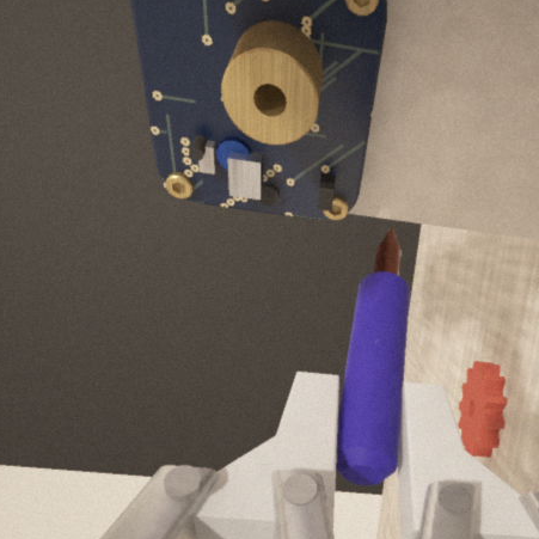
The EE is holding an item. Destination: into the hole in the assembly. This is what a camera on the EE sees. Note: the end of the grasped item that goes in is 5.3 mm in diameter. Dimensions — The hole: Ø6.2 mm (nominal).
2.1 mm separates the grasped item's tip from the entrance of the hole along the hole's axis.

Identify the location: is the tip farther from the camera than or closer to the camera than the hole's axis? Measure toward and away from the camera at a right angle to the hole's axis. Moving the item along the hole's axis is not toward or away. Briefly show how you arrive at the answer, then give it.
Tip at (391, 229), hole at (270, 100)
Gap along the axis ≈ 2.1 mm
Pushed straight in, it lands at (391, 223)
Its miss has a component of 105.2 px farther from the camera
Scale that way ≈ 4.35 px/mm
Offset = 105.2 / 4.35 = 24.2 mm
Answer: Farther

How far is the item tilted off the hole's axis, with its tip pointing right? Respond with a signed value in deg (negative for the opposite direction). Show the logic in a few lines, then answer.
Tip at (391, 229)
50 mm back along its center line: (370, 412)
If it were straight, that would be at (395, 410)
The difference has a component of 24.4 px left
At about 5.9 px/mm, that's 24.4 / 5.9 = 4.1 mm
Its tail end leans asin(4.1 / 50) = 5° that way, so its tip points right
Answer: 5

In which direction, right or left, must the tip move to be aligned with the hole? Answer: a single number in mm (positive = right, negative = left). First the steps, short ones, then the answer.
Tip at (391, 229), hole at (270, 100)
Gap along the axis ≈ 2.1 mm
Pushed straight in, it lands at (391, 223)
Its miss has a component of 131.3 px right
Scale that way ≈ 4.8 px/mm
Offset = 131.3 / 4.8 = 27.4 mm
Answer: -27.4

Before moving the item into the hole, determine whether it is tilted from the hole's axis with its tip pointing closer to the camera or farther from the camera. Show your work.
If it were straight, the item would be seen about 36° from end-on
It's seen about 38° from end-on
Its tail end leans 38 - 36 = 2° farther from the camera, so its tip points closer to the camera
Answer: Closer
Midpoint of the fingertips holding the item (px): (368, 396)
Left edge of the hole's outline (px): (253, 98)
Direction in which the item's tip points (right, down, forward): [0.09, -0.77, 0.63]
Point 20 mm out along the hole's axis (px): (254, 155)
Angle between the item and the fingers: 8 degrees
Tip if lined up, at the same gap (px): (268, 105)
